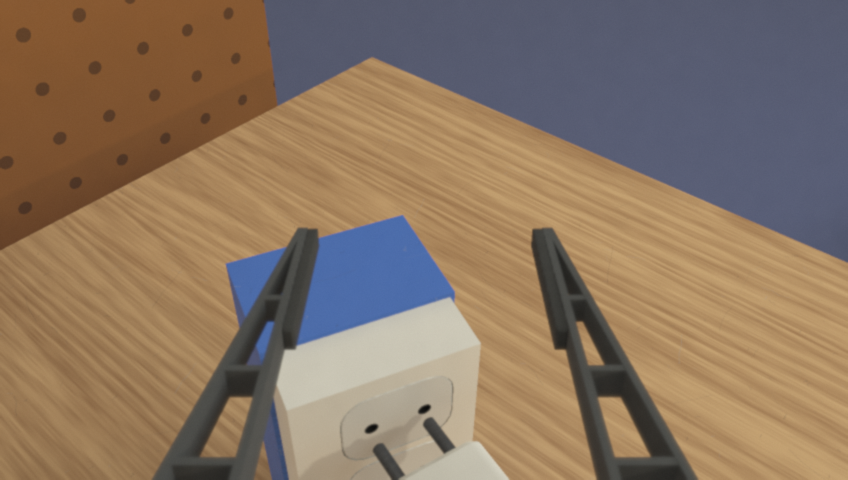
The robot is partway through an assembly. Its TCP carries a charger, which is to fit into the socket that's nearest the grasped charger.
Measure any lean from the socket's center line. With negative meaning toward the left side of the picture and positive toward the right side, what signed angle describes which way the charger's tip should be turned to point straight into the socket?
+8°

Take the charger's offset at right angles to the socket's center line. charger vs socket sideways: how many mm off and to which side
1 mm, left

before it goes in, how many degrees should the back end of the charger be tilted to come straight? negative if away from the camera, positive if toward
+2°

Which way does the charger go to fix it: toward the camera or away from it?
Toward the camera, 1 mm.

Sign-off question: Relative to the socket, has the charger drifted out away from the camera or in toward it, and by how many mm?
Out away from the camera, 1 mm
